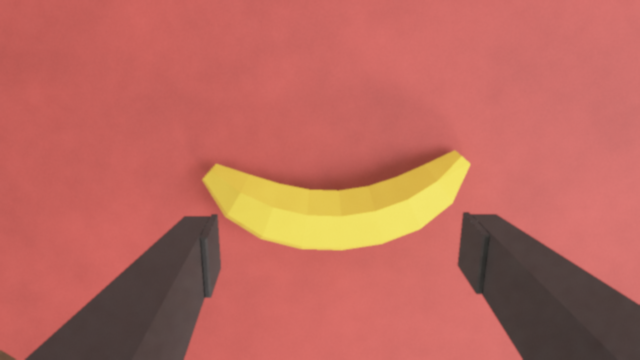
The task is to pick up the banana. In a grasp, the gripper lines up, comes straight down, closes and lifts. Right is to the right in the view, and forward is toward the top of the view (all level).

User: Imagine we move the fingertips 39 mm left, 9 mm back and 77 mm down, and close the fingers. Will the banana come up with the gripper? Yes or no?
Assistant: No

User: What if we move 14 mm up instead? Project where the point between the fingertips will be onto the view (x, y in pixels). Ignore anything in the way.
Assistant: [345, 264]
